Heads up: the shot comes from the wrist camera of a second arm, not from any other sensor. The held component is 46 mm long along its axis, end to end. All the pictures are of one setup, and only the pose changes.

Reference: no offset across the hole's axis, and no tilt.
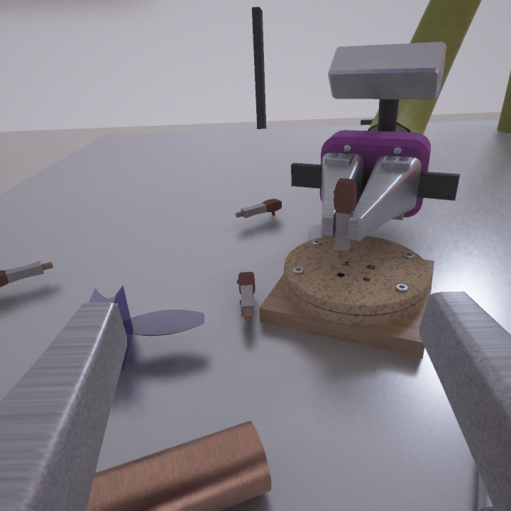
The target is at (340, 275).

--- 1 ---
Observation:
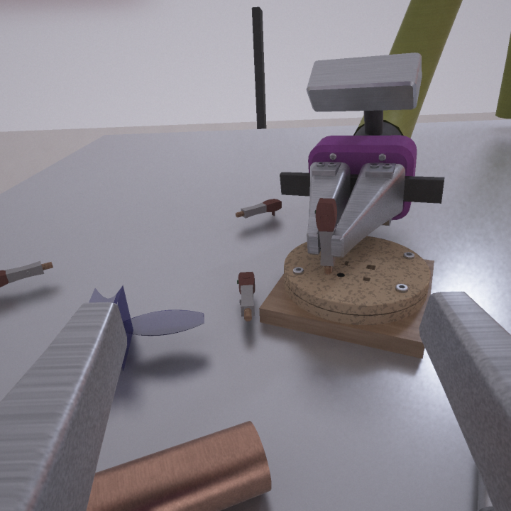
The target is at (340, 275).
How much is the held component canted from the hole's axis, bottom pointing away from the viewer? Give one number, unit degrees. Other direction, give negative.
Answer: 3.7
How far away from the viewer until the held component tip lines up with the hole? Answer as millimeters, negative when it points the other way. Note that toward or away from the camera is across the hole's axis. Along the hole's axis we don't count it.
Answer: -2

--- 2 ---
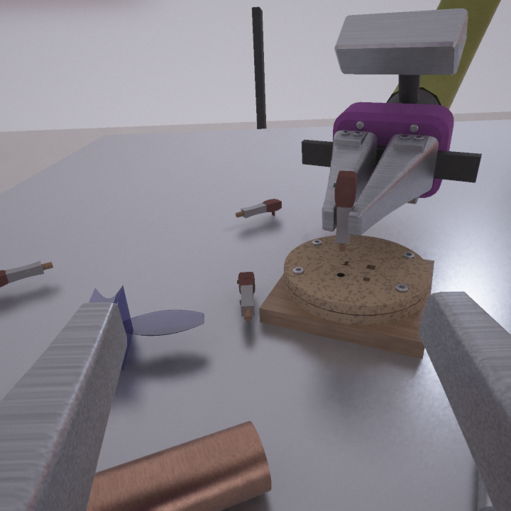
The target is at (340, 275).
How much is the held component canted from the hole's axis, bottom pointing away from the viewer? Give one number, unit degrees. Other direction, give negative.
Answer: 9.6
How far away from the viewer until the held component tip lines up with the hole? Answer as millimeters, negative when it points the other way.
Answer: 4

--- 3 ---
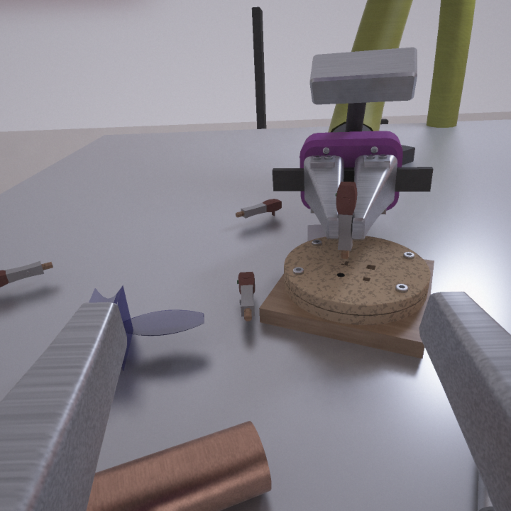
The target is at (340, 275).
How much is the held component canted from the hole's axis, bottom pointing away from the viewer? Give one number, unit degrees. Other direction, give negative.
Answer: 1.1
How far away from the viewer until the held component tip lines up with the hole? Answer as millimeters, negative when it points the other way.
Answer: -10

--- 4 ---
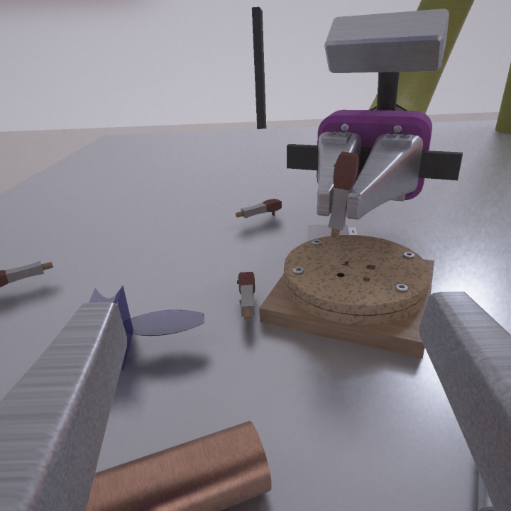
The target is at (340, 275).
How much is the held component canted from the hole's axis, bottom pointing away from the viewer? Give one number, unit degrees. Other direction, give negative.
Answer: 2.0
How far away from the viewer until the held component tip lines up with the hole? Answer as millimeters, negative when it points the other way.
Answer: 6

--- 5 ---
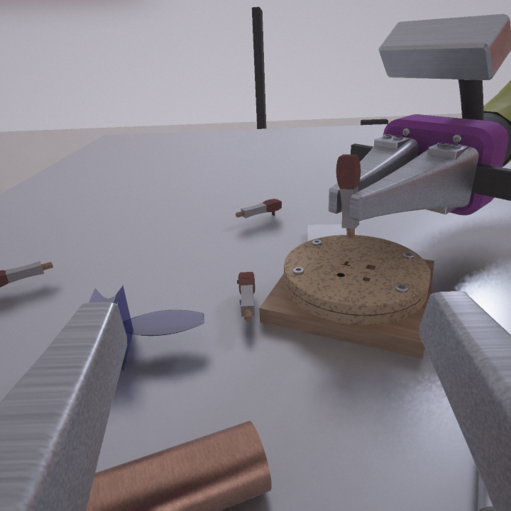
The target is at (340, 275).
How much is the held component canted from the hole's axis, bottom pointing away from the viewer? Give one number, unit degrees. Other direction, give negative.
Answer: -2.7
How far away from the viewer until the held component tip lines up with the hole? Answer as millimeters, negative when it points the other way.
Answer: -4

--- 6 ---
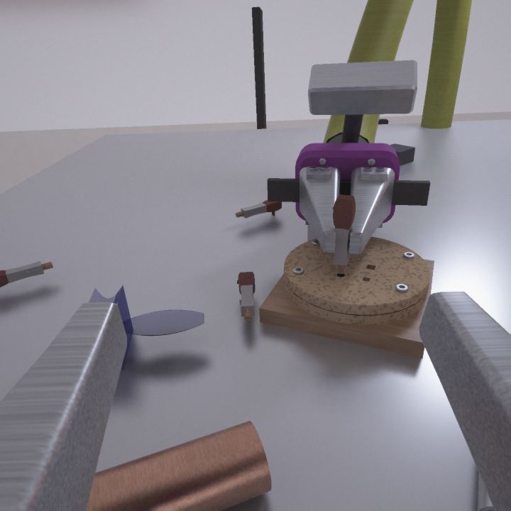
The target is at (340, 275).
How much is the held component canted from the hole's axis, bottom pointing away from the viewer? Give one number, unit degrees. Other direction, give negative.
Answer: 0.0
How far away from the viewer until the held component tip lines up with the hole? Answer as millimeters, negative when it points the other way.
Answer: 0

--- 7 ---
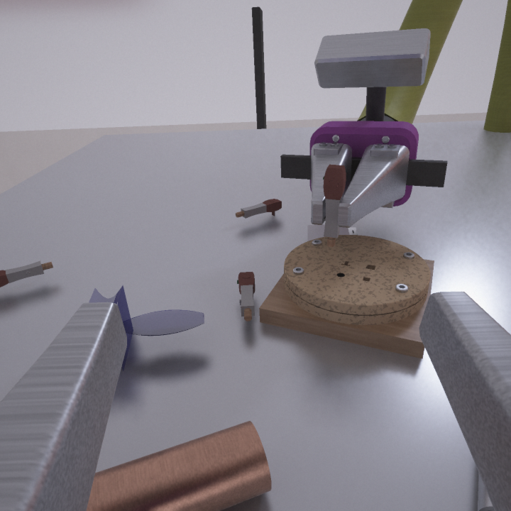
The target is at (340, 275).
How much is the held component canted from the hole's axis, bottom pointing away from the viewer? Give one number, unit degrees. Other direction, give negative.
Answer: 0.1
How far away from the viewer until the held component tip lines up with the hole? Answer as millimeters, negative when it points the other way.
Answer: -3
